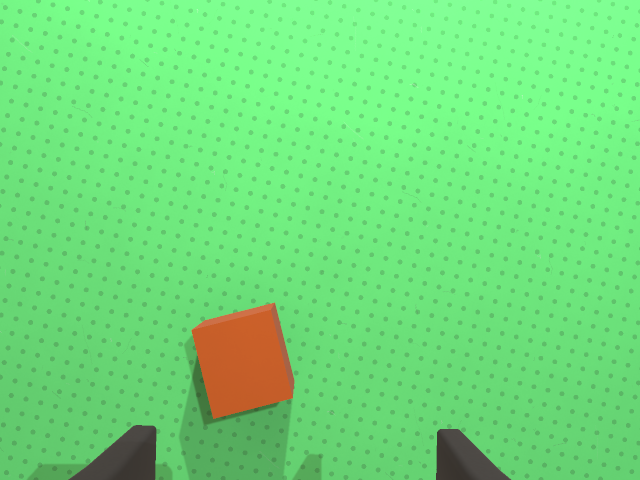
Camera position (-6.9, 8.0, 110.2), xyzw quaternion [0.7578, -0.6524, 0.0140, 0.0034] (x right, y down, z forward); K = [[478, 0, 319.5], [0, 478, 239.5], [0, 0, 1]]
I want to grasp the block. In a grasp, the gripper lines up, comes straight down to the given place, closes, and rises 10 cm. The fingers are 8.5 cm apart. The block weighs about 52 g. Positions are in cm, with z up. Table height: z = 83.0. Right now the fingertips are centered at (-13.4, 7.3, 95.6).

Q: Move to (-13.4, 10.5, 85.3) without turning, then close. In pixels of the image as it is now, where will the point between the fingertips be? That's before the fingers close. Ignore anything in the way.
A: (240, 363)

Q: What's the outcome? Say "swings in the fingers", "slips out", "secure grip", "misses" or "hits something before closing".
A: secure grip

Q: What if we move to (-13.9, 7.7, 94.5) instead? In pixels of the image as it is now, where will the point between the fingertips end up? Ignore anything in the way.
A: (282, 456)

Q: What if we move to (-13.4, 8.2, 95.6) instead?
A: (267, 454)

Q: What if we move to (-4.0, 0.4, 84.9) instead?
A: (455, 212)

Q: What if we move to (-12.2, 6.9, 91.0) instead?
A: (314, 378)

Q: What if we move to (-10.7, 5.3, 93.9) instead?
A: (367, 365)

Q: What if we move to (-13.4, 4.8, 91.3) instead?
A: (362, 418)
